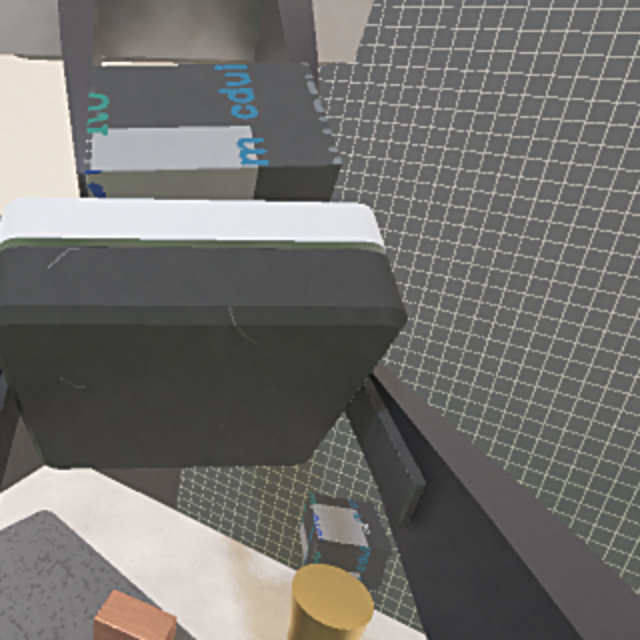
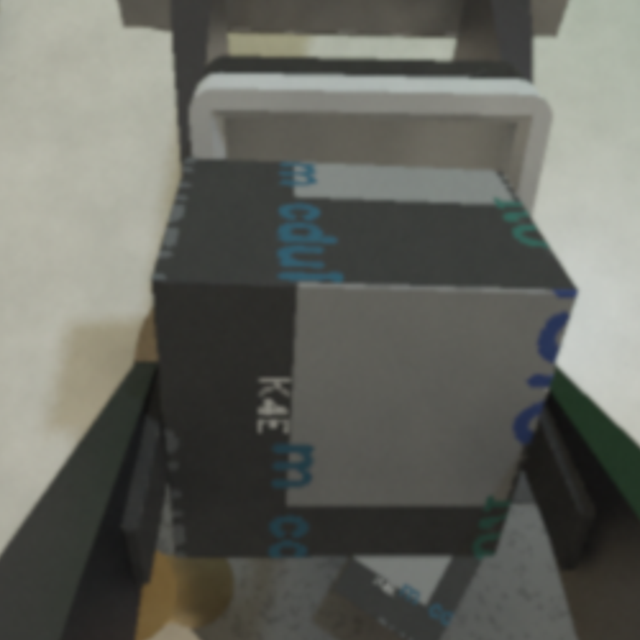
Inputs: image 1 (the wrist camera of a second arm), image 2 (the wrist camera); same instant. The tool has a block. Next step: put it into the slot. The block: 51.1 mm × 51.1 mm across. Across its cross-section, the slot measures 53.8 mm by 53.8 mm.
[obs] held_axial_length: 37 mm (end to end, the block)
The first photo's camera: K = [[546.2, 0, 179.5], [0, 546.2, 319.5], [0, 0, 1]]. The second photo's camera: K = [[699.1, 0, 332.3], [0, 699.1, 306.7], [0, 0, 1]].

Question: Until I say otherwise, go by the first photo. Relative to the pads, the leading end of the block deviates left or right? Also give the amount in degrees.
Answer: 0°
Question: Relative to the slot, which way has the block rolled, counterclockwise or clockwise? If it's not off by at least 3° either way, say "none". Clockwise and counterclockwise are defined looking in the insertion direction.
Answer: none
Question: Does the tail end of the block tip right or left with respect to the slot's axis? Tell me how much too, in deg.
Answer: Left, 1°
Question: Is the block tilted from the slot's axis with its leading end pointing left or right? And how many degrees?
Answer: Right, 1°
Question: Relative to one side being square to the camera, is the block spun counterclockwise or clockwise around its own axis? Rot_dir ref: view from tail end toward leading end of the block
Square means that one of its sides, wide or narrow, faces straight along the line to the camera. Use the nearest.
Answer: Counterclockwise
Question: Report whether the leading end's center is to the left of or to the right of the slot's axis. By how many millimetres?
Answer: Right, 7 mm
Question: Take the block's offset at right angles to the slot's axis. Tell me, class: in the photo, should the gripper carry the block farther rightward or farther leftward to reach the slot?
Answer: It should carry it farther leftward.
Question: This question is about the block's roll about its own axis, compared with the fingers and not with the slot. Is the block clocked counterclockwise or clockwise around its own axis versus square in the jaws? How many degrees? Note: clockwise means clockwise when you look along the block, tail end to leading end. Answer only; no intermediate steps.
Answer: Clockwise, 2°
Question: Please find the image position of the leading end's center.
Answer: (207, 254)
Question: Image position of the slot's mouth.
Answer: (182, 311)
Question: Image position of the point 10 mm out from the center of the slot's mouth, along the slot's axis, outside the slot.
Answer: (180, 276)
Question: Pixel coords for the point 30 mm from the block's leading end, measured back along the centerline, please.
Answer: (197, 169)
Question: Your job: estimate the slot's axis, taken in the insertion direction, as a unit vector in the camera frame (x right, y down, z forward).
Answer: [0.04, 0.83, -0.56]
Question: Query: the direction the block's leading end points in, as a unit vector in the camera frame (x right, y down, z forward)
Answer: [0.06, 0.82, -0.56]
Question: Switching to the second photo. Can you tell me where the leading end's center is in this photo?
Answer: (335, 296)
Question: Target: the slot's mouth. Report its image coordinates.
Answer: (364, 253)
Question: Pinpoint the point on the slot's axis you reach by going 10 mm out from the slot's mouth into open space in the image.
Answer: (368, 279)
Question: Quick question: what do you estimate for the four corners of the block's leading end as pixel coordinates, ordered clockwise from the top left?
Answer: (186, 156), (501, 170), (450, 403), (198, 400)
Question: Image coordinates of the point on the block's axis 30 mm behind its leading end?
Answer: (348, 409)
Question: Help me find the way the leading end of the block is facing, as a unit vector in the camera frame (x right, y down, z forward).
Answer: [-0.06, -0.56, 0.83]
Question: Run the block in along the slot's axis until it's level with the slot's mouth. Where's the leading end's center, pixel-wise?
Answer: (332, 251)
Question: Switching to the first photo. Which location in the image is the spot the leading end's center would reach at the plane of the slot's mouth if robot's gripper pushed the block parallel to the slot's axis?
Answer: (212, 311)
